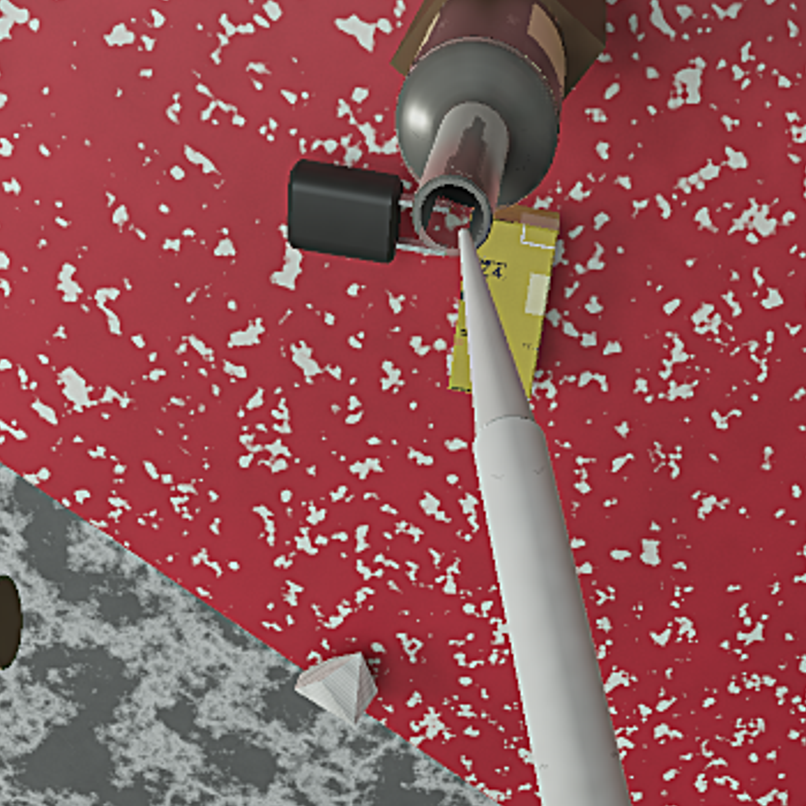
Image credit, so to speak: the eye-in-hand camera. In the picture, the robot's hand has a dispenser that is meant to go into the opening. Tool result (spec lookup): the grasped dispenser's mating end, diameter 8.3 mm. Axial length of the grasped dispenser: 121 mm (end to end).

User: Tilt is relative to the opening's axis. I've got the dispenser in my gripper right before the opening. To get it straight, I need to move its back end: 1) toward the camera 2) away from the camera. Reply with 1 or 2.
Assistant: 1

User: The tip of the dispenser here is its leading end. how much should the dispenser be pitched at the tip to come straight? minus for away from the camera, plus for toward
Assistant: -15°

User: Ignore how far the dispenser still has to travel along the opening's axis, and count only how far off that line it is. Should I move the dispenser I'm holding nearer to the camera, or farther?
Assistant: I should move it farther.

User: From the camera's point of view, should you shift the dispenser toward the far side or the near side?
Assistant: The far side

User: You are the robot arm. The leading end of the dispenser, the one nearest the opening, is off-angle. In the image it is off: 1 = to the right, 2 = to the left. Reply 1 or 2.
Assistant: 2

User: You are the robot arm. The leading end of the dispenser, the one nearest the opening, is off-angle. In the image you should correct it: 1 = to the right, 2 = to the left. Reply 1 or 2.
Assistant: 1

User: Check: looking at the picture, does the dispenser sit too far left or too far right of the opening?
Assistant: Too far right

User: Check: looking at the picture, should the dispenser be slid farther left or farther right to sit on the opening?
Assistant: Farther left

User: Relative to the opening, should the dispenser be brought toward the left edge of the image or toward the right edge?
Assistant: It should be brought toward the left edge.
